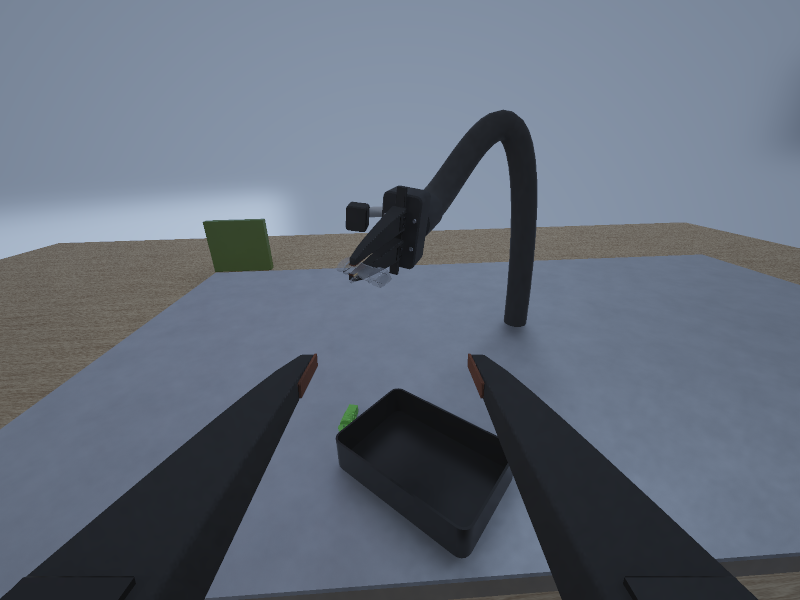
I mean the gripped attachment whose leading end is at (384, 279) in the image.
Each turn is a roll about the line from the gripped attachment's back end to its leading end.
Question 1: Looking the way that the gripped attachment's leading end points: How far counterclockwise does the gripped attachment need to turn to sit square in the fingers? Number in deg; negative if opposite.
24
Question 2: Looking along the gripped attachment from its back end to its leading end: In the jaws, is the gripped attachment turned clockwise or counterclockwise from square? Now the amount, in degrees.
24° clockwise
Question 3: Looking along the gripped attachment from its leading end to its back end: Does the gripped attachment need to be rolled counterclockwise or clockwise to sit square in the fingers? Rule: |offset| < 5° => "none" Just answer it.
clockwise
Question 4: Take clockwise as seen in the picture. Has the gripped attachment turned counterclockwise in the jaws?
yes
